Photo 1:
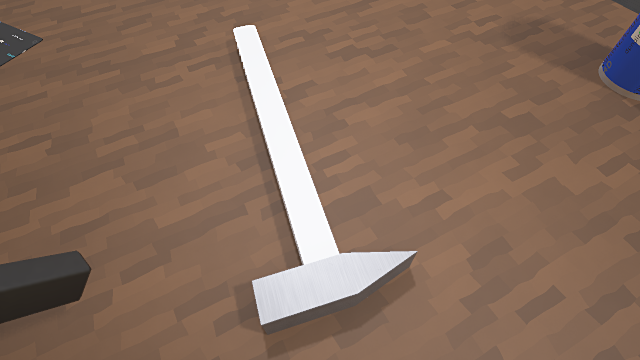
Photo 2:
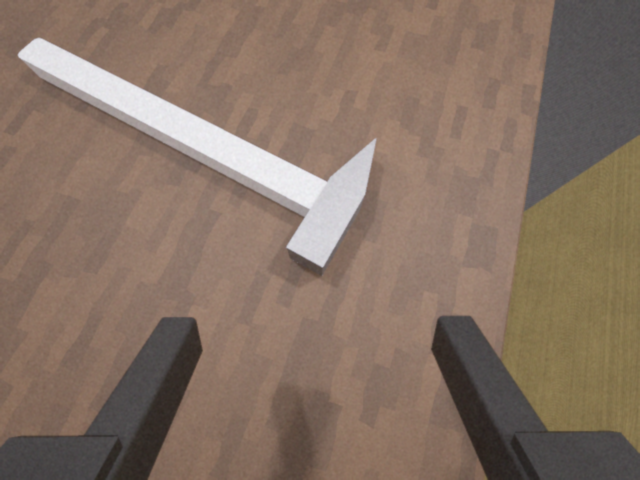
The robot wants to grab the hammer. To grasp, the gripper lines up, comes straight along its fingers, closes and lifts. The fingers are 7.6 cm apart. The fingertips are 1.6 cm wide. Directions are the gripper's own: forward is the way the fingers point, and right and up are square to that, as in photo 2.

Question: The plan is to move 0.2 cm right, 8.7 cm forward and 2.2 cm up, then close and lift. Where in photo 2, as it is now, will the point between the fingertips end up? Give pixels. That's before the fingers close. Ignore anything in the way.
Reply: (320, 189)

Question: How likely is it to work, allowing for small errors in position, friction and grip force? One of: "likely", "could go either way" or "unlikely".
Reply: unlikely
